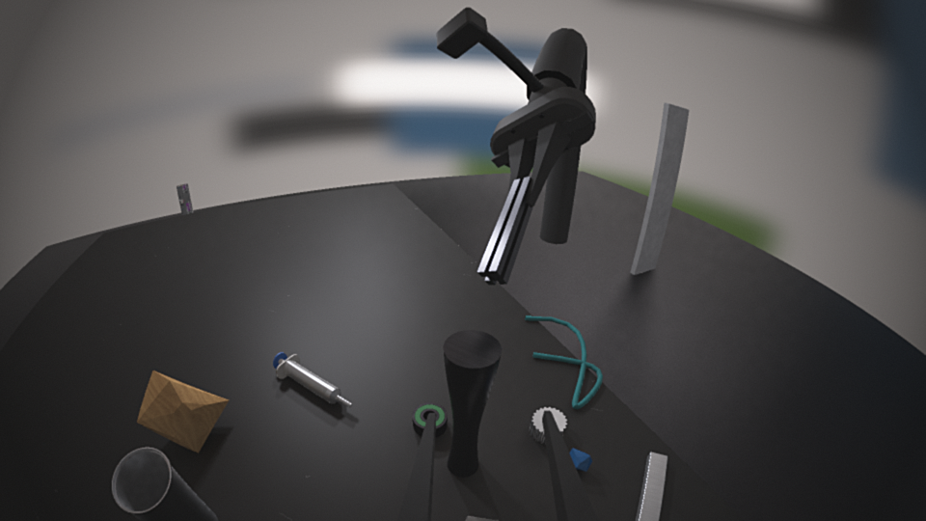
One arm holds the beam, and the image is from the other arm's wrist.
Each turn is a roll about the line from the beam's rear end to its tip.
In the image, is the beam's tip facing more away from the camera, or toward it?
toward

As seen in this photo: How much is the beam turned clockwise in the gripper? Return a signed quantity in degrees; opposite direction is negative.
9

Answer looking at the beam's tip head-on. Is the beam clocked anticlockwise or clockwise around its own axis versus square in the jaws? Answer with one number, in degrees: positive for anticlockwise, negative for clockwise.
-9
